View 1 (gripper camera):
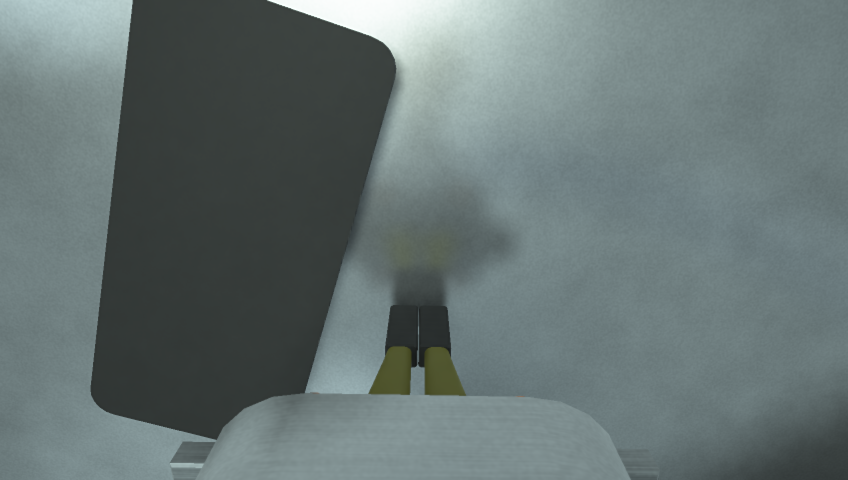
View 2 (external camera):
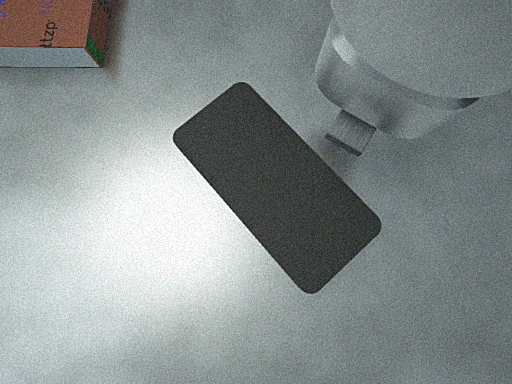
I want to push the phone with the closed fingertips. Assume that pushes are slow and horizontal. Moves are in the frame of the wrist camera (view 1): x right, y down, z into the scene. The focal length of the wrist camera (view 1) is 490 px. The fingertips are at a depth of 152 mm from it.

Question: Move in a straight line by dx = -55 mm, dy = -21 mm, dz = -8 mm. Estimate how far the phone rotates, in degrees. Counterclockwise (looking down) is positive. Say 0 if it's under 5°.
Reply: 0

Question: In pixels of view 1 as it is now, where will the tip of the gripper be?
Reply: [230, 246]

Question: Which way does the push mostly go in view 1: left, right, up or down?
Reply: left
